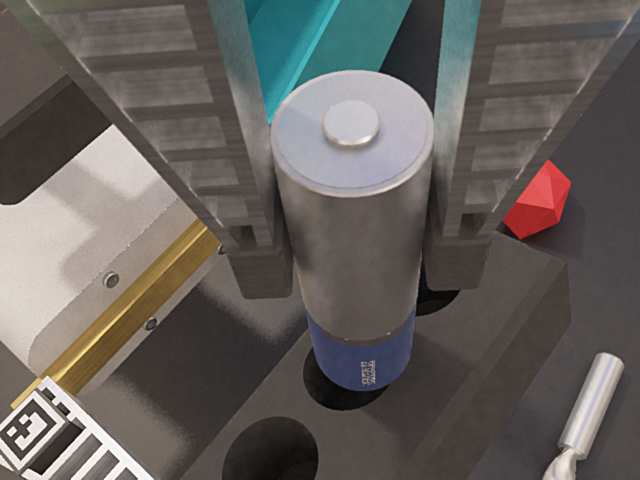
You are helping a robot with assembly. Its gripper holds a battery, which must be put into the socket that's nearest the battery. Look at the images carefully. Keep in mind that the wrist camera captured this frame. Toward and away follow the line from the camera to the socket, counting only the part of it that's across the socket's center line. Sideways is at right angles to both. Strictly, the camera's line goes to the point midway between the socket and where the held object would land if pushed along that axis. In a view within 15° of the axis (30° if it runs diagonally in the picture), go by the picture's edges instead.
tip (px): (362, 344)
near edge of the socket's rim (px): (368, 403)
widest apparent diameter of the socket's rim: 97 px
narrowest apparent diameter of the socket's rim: 82 px
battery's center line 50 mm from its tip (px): (355, 215)
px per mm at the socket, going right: 4.5
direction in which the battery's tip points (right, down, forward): [0.08, 0.53, 0.85]
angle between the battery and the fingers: 0 degrees
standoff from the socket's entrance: 5 mm
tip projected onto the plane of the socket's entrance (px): (367, 355)
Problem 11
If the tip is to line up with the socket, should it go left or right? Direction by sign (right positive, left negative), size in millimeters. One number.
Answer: -5
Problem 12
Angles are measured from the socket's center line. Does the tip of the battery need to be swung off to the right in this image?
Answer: Yes.
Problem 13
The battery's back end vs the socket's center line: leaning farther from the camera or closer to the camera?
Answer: closer
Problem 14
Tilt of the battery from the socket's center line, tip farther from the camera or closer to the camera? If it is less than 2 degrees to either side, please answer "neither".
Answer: farther
